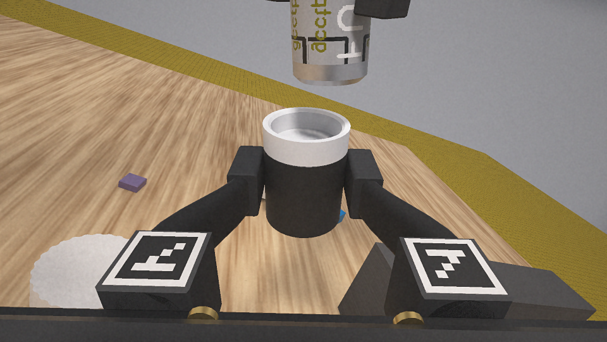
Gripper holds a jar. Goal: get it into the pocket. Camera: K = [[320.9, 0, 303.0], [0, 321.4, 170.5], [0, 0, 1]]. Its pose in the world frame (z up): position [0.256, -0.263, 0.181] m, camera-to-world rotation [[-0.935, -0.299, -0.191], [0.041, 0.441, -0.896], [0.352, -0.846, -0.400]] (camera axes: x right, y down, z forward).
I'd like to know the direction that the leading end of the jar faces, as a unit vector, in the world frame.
[-0.38, -0.02, -0.93]

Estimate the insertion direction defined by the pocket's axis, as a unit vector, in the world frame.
[-0.32, -0.10, -0.94]

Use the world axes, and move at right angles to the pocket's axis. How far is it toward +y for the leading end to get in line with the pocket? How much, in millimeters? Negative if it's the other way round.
0.3

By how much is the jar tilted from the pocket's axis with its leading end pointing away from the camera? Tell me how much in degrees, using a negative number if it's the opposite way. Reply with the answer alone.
-4

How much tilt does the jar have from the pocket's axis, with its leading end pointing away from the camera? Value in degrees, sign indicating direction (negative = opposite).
-4

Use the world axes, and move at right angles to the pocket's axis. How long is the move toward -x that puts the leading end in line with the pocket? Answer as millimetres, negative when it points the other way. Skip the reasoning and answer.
-6.8

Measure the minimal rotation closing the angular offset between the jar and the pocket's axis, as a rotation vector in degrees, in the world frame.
[-4, -3, 2]
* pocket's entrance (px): (306, 122)
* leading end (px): (329, 79)
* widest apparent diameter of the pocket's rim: 71 px
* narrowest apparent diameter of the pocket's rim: 29 px
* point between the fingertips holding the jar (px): (326, 7)
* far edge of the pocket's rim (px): (308, 109)
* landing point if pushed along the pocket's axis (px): (326, 122)
